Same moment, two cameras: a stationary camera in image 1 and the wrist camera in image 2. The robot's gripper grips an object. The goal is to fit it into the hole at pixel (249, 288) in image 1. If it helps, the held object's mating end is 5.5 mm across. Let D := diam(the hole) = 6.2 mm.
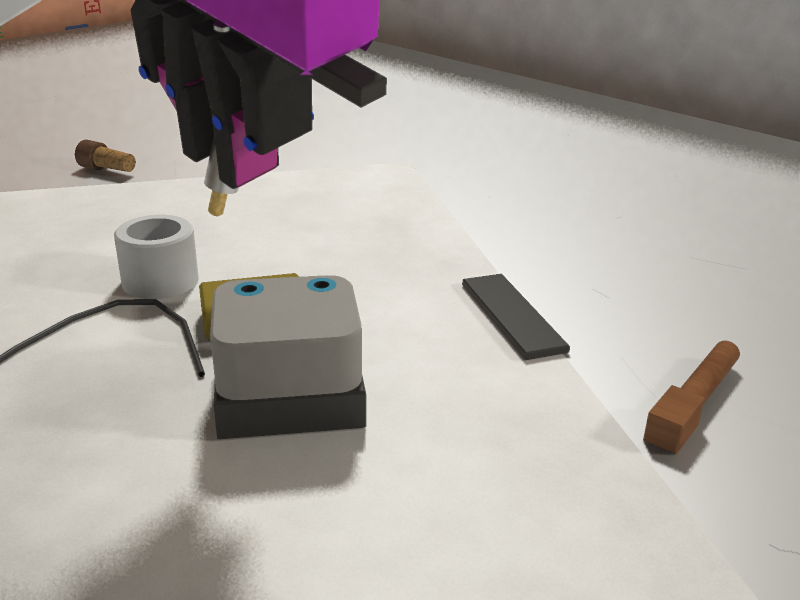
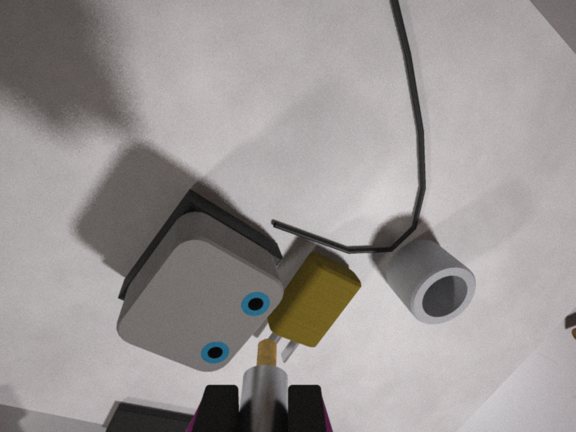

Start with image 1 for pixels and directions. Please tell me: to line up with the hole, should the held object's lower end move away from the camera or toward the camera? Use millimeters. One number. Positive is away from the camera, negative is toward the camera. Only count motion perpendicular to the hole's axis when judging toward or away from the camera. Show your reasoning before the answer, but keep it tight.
Image 1: leading end at [215, 213], hole at [249, 288]
Image 2: leading end at [267, 342], hole at [255, 304]
Let g be the gap along the axis, d the offset away from image 1's camera, and s the offset to the right in image 1
s ≈ -9.9 mm
In image 1 it looks 27.3 mm out along the axis: 0.88 g + 0.47 d + 0.01 s = 27.3
In image 2 it looks 1.0 mm across the axis (right is positive): 0.72 d - 0.7 s = 1.0
Solving: g = 35.5 mm, d = -8.2 mm
Answer: +8.2

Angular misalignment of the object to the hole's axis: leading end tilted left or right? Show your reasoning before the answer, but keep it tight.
Leading end at [215, 213]
10 mm back along its center line: [220, 188]
If it were straight, that would be at [212, 187]
The difference has a component of 8.1 px right
At about 2.94 px/mm, that's 8.1 / 2.94 = 2.8 mm
Its tail end leans asin(2.8 / 10) = 16° that way, so its leading end points left
Answer: Left

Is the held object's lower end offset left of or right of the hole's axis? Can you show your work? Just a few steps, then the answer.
Leading end at [215, 213], hole at [249, 288]
Gap along the axis ≈ 35.5 mm
Pushed straight in, it lands at [223, 301]
Its miss has a component of 26.7 px left
Scale that way ≈ 2.69 px/mm
Offset = 26.7 / 2.69 = 9.9 mm
Answer: Left

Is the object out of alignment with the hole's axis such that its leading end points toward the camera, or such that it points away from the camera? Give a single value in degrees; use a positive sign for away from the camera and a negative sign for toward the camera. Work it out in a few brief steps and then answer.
Leading end at [215, 213]
10 mm back along its center line: [220, 188]
If it were straight, that would be at [212, 187]
The difference has a component of 0.6 px toward the camera
At about 1.06 px/mm, that's 0.6 / 1.06 = 0.6 mm
Its tail end leans asin(0.6 / 10) = 3° that way, so its leading end points away from the camera
Answer: +3

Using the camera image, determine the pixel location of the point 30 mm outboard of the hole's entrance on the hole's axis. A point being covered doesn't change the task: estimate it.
[243, 216]

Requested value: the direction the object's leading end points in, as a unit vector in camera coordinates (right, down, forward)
[-0.30, 0.83, 0.47]

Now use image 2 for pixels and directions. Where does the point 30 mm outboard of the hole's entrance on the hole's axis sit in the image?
[268, 361]

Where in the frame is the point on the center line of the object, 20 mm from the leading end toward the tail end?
[263, 412]

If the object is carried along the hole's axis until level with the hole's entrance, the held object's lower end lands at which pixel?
[252, 276]
